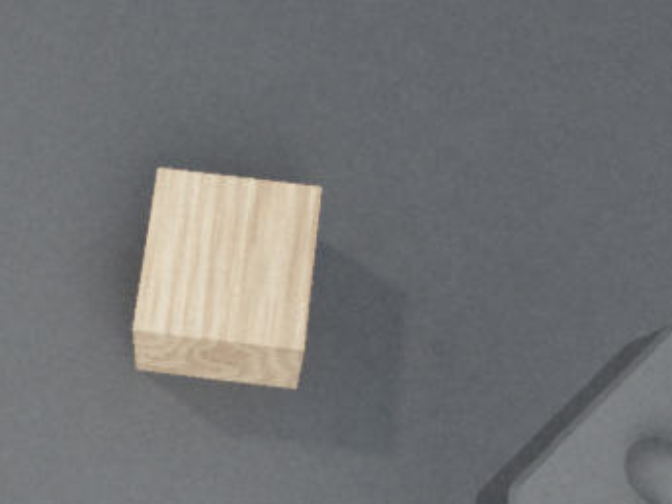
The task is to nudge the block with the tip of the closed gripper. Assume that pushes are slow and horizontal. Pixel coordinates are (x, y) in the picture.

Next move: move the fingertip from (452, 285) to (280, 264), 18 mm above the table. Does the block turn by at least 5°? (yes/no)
yes
